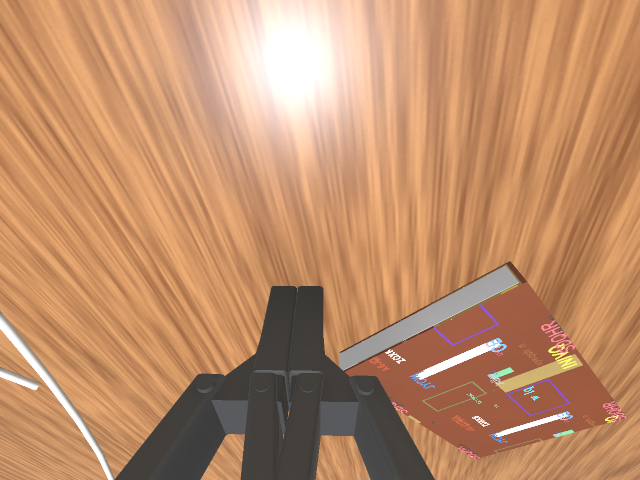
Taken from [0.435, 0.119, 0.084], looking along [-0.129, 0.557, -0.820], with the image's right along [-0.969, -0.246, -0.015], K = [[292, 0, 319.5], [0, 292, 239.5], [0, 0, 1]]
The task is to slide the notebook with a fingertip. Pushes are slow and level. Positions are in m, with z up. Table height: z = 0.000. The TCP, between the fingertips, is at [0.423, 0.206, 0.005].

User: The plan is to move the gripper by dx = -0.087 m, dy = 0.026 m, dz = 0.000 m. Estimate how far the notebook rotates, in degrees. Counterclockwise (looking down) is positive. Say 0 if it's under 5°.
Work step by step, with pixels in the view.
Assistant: The push goes from [298, 306] to [463, 375].
In the view, it goes mostly right.
The center of mass is at [488, 386].
The push's line passes through the center of mass.
Pushing right, through the center of mass, slides it with almost no turn.
Answer: 0
